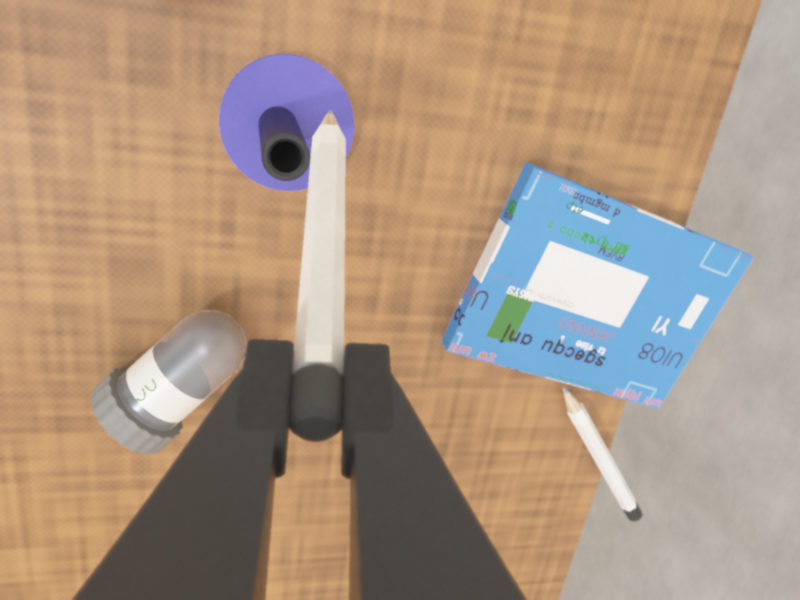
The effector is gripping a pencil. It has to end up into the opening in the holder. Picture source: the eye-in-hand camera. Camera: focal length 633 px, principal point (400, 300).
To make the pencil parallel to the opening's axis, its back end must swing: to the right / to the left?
right
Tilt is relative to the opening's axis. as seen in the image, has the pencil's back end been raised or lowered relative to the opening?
it's been lowered.
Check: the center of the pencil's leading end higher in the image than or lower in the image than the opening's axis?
higher
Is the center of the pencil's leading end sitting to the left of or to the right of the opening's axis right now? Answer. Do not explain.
right
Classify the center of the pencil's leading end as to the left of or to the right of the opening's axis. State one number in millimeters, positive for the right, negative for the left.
13
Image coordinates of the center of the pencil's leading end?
(330, 111)
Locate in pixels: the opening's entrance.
(286, 157)
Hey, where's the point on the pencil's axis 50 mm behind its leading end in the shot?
(325, 219)
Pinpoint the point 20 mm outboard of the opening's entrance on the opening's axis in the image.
(290, 175)
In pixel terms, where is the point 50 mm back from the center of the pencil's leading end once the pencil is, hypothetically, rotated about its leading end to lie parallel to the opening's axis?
(359, 151)
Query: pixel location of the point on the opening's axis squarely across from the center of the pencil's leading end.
(286, 158)
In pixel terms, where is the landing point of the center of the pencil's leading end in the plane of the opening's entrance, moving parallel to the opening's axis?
(330, 111)
